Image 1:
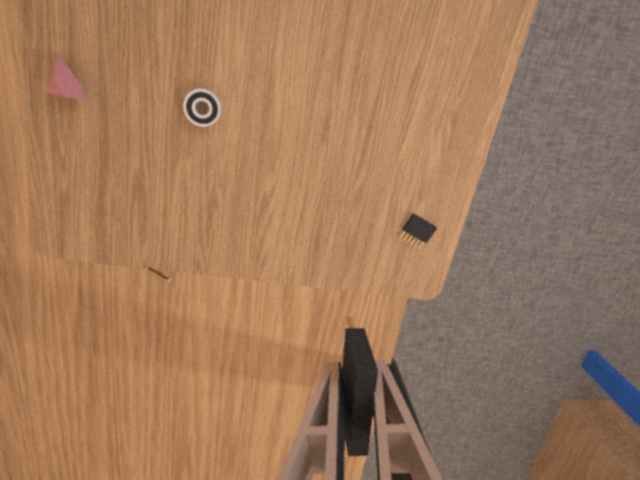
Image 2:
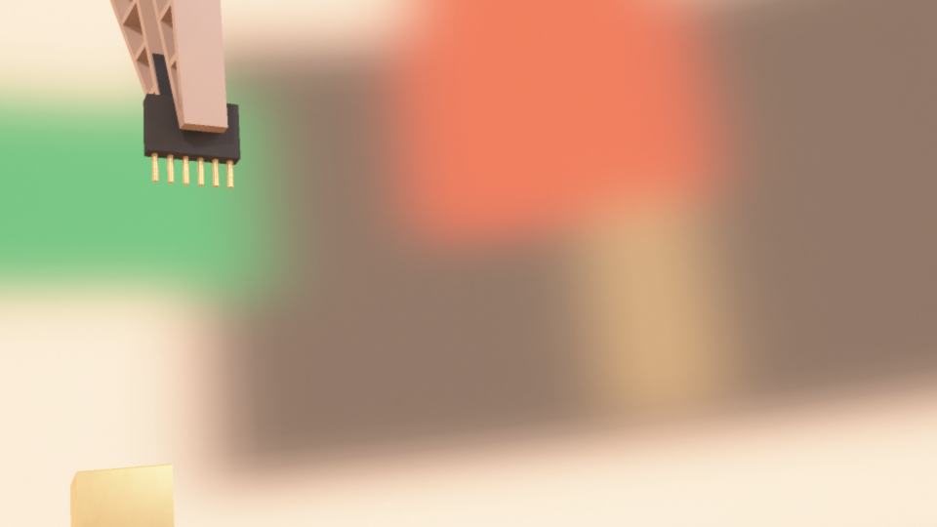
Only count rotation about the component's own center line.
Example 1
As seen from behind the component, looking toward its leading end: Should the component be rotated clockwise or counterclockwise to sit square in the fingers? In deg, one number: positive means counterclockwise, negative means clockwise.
+9
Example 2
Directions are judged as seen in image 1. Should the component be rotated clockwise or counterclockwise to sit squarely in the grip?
Counterclockwise
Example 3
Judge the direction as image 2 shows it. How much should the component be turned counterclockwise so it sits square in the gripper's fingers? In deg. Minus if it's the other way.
-9
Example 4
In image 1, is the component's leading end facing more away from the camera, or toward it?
Away
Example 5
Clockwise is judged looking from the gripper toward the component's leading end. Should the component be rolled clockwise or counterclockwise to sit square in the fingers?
Counterclockwise
